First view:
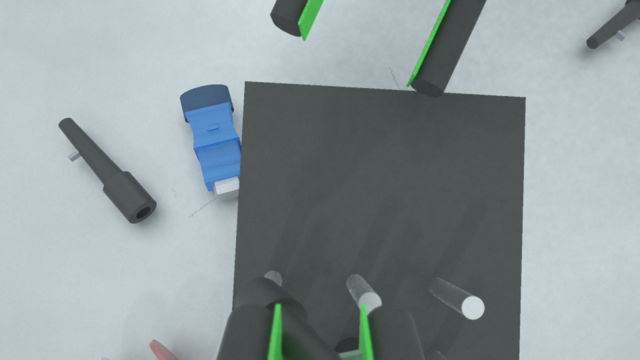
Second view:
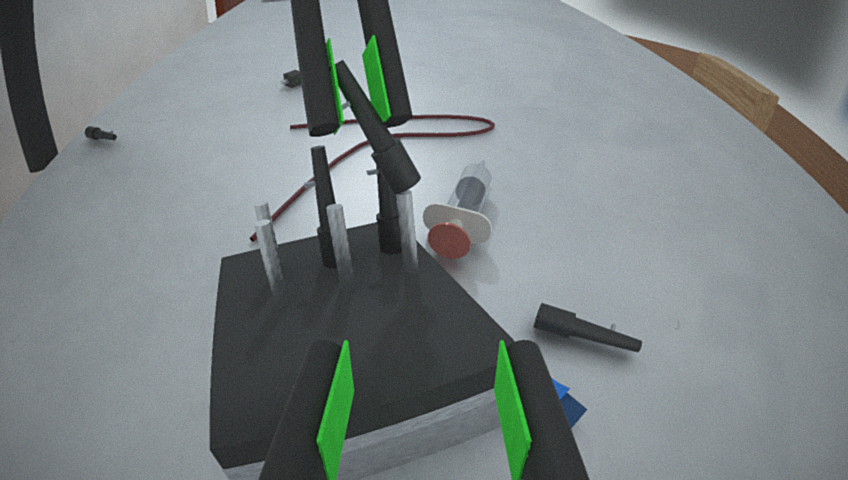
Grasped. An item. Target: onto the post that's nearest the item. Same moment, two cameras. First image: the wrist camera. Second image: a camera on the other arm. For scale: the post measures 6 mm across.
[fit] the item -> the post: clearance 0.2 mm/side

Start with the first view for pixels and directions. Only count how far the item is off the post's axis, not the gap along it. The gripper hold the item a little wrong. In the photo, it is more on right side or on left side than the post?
Left side
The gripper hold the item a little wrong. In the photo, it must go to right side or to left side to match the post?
Right side
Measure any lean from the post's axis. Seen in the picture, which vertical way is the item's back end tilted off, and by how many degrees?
Down, 8°
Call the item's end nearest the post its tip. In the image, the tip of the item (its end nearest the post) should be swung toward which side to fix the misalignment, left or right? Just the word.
right
